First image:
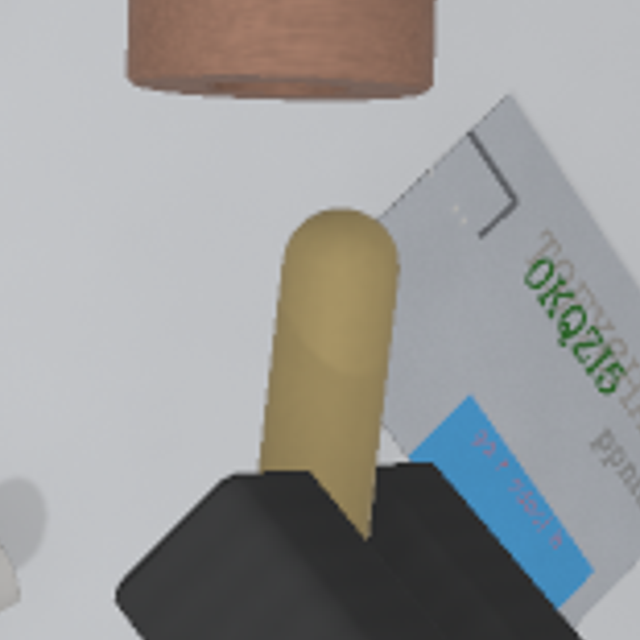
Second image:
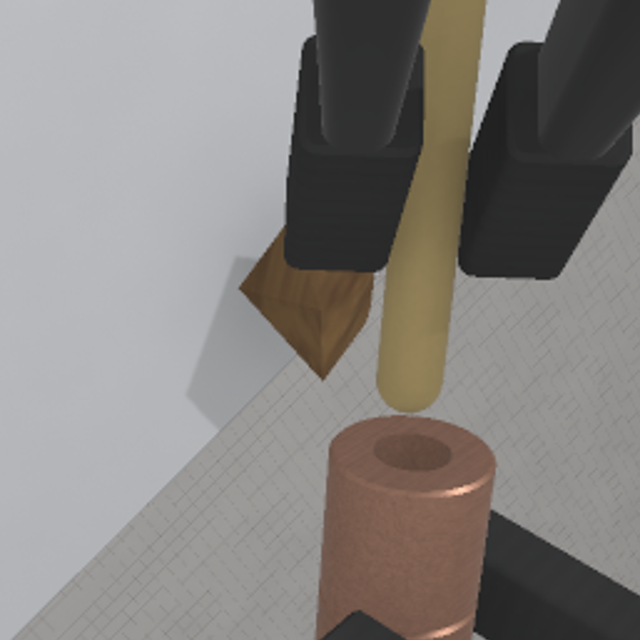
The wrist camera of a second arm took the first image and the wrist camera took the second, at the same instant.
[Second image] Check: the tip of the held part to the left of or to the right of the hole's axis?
left

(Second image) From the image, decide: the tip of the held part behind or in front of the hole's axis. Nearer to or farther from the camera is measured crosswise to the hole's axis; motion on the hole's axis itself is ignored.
in front

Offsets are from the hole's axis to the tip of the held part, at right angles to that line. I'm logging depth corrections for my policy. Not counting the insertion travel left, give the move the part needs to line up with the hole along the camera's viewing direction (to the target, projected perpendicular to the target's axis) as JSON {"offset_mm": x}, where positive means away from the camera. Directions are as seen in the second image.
{"offset_mm": 3.8}

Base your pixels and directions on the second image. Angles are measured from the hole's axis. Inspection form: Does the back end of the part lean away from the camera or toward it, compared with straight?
The back end leans 5° away from the camera.

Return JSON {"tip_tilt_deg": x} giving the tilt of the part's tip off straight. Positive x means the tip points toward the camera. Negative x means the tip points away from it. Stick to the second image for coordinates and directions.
{"tip_tilt_deg": 5}
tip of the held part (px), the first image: [347, 209]
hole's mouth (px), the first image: [278, 88]
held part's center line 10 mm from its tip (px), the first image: [325, 393]
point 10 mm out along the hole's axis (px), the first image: [271, 272]
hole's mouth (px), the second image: [412, 451]
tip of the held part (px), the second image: [406, 410]
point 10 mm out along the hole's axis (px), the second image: [422, 360]
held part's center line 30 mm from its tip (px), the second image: [439, 86]
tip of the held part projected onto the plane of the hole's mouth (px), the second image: [400, 469]
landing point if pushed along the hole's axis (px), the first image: [351, 90]
